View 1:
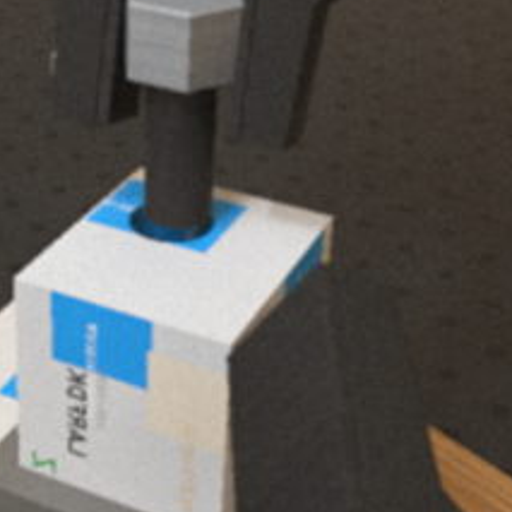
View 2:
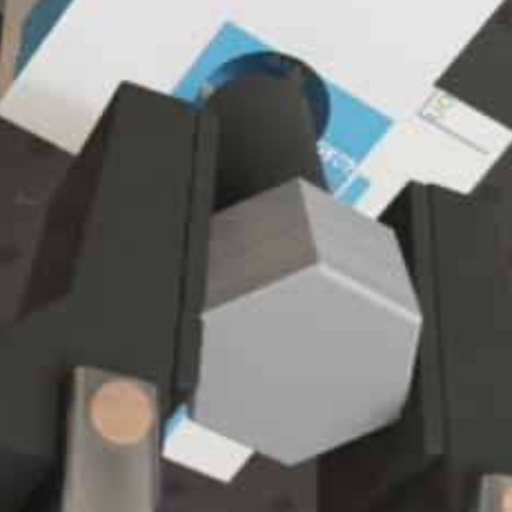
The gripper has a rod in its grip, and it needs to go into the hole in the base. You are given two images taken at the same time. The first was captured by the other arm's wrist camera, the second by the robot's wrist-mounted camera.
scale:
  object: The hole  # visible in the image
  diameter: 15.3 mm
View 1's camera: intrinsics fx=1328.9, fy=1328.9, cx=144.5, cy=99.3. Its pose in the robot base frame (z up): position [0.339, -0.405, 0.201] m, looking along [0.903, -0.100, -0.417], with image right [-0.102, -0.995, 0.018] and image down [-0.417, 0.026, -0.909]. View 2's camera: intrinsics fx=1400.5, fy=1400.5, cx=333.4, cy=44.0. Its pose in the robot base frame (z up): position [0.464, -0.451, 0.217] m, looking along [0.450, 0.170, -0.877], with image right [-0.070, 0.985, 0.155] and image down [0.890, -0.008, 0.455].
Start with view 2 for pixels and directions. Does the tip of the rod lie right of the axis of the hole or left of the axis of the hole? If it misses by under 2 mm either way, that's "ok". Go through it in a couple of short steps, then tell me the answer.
Tip at (253, 122), hole at (261, 112)
Gap along the axis ≈ 1.7 mm
Pushed straight in, it lands at (251, 115)
Its miss has a component of 10.5 px left
Scale that way ≈ 9.1 px/mm
Offset = 10.5 / 9.1 = 1.2 mm
Answer: ok
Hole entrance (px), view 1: (171, 220)
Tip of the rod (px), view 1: (177, 211)
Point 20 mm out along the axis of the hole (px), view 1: (174, 118)
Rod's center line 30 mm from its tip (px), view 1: (183, 53)
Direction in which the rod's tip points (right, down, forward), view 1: [-0.02, 0.91, 0.42]
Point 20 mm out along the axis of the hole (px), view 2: (284, 214)
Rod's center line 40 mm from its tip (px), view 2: (302, 363)
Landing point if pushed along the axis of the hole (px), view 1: (177, 219)
